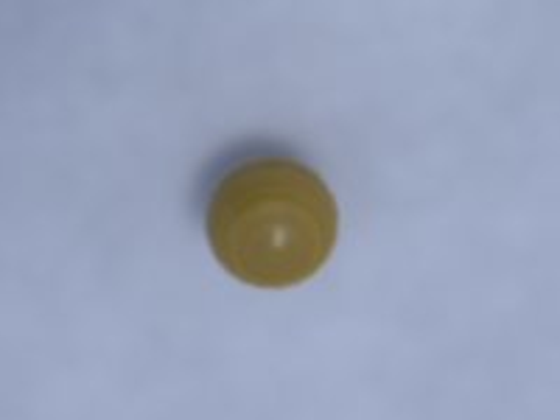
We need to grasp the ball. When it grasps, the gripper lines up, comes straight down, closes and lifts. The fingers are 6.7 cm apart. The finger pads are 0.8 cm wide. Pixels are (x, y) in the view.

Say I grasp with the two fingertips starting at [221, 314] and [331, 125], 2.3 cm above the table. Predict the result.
It's held firmly, and lifts cleanly.
